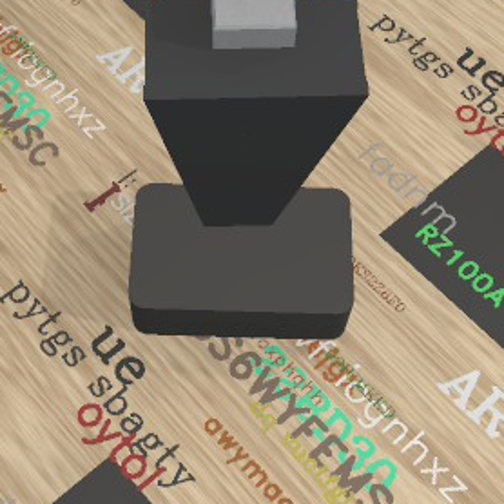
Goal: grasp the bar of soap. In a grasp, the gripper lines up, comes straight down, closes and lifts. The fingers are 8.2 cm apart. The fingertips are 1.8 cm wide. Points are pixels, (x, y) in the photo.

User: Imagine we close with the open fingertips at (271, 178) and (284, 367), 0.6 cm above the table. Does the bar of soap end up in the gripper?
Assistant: Yes
